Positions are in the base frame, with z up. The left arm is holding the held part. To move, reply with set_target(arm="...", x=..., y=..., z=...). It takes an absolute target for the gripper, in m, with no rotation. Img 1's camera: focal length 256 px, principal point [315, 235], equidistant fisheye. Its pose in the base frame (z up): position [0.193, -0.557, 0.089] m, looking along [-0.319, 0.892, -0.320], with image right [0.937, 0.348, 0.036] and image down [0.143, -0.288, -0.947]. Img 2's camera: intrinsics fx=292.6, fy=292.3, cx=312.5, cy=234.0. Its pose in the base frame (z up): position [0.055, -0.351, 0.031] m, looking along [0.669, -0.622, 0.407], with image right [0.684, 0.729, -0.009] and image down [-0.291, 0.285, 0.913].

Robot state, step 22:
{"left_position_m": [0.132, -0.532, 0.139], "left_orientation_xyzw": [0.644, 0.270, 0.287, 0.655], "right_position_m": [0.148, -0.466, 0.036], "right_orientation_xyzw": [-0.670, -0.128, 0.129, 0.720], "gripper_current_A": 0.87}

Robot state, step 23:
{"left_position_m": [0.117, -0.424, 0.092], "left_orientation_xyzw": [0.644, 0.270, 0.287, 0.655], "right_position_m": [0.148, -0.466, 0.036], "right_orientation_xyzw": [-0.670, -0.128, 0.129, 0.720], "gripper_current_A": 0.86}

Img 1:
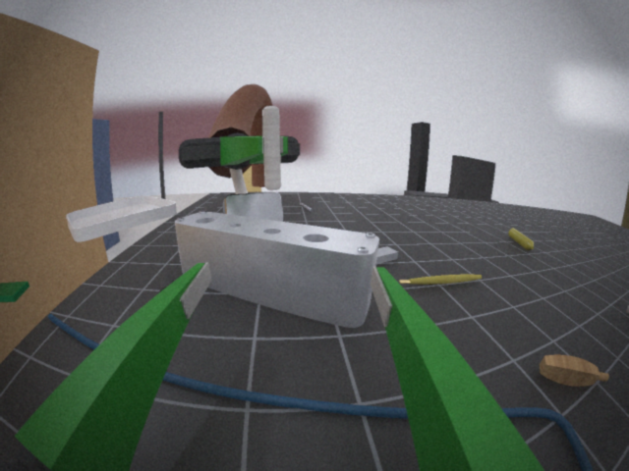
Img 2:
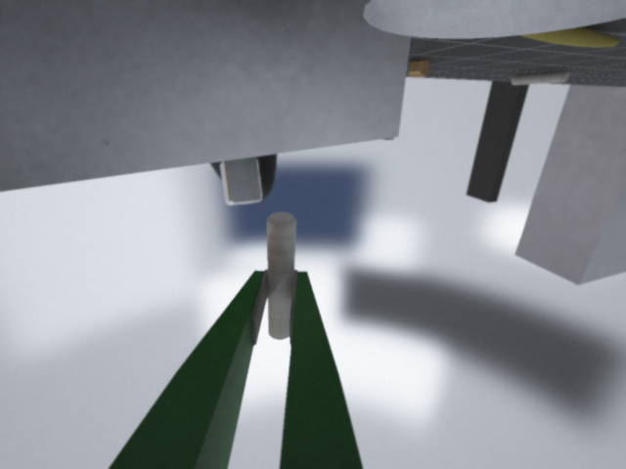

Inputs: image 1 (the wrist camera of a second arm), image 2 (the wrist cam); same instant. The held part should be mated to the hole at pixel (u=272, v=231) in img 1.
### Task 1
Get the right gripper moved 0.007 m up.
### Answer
set_target(arm="right", x=0.148, y=-0.466, z=0.043)
